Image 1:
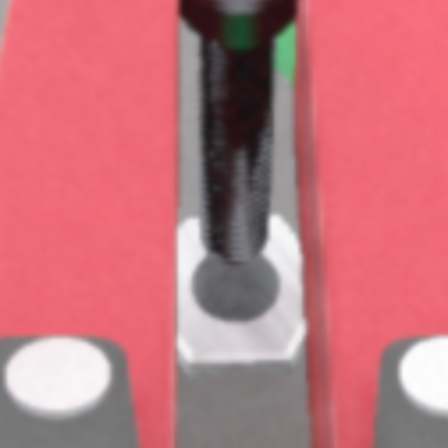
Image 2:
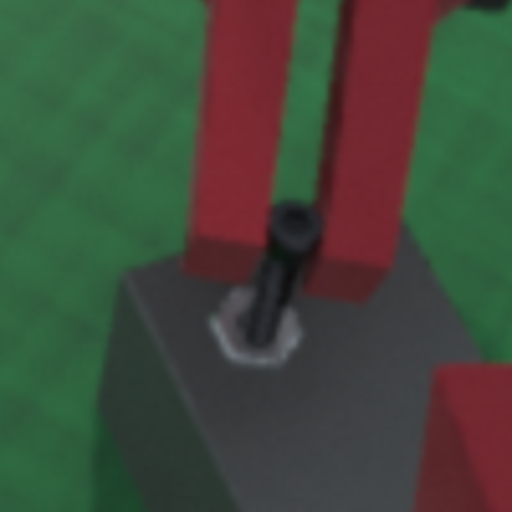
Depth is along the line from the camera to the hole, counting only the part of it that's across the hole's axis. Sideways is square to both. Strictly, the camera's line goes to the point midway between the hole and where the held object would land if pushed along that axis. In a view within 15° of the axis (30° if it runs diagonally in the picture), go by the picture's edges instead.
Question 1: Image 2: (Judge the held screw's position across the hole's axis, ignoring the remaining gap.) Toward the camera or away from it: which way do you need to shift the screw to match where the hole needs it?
Away
